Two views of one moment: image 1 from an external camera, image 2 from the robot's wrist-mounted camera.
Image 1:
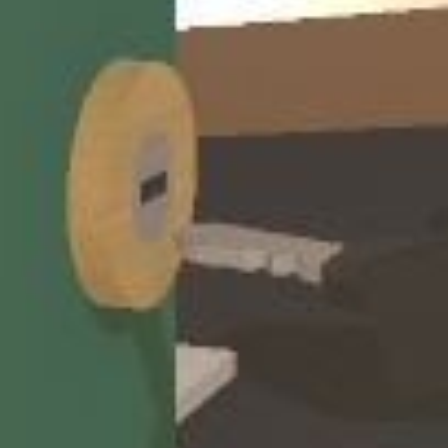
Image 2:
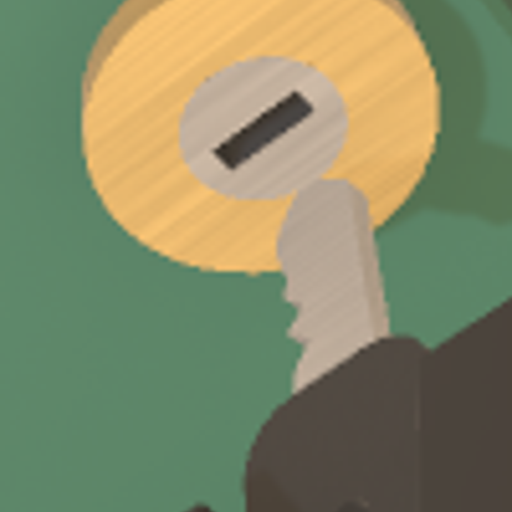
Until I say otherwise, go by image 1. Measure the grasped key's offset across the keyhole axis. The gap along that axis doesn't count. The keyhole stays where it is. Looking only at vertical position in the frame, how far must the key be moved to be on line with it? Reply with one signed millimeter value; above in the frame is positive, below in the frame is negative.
+6.0 mm

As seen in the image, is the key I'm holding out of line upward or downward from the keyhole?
downward

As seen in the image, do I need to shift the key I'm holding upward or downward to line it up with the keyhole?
upward

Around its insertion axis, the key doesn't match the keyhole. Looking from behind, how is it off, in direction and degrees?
Counter-clockwise by 6°

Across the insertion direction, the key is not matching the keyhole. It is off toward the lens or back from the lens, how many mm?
Back from the lens, 1.9 mm.

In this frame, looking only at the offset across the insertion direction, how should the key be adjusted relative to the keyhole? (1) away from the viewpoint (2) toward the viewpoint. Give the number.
2

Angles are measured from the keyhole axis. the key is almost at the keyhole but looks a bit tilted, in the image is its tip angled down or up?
its tip is angled up.

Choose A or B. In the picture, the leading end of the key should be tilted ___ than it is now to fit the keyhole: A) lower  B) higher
A

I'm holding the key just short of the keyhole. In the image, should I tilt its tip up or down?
Down

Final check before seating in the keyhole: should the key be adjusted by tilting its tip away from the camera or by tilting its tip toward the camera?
It should be adjusted by tilting its tip 6° toward the camera.

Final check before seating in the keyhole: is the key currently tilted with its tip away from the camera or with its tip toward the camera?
It is tilted with its tip 6° away from the camera.
